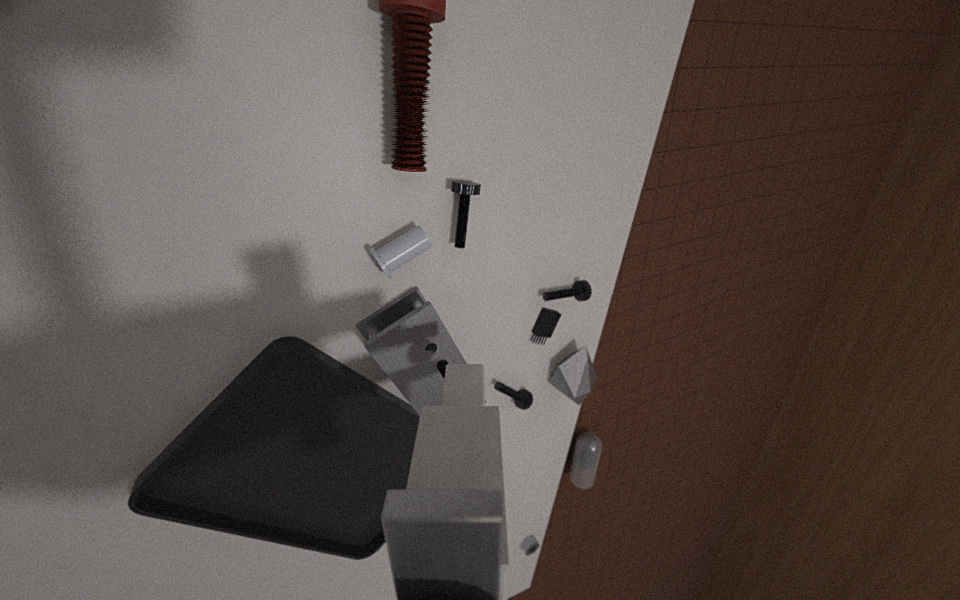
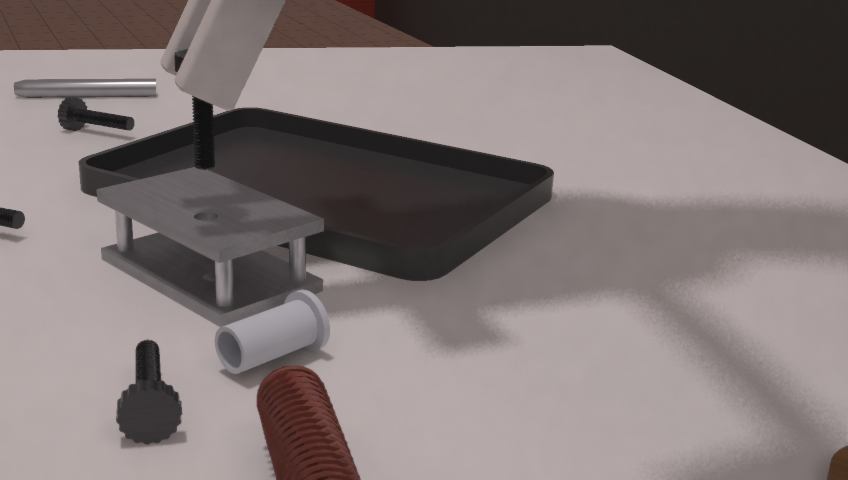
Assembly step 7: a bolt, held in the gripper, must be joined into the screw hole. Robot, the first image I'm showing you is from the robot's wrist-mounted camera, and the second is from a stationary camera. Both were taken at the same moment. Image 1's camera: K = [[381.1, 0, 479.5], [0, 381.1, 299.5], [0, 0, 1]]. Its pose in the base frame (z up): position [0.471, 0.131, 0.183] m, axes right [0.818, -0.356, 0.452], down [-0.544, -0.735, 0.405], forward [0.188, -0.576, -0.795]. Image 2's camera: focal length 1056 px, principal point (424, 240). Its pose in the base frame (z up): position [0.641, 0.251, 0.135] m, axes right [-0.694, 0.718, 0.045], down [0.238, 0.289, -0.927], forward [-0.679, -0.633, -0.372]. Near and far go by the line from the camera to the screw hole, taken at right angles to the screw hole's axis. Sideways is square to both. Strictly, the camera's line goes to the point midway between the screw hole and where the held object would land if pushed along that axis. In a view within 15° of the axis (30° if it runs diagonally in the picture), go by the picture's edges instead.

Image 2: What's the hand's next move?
It's lined up and straight, so push it straight in.
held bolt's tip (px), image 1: (441, 364)
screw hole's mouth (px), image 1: (431, 348)
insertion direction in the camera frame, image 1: [-0.45, -0.40, 0.80]
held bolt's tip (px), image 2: (204, 166)
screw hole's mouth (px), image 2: (205, 216)
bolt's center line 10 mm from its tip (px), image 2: (203, 133)
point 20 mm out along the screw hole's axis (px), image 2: (203, 150)
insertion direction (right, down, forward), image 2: [-0.05, 0.93, 0.37]
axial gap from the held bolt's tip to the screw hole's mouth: 15.3 mm
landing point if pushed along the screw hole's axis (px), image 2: (206, 216)
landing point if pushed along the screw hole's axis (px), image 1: (430, 348)

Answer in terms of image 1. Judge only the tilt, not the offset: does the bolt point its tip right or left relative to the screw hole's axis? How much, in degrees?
0°
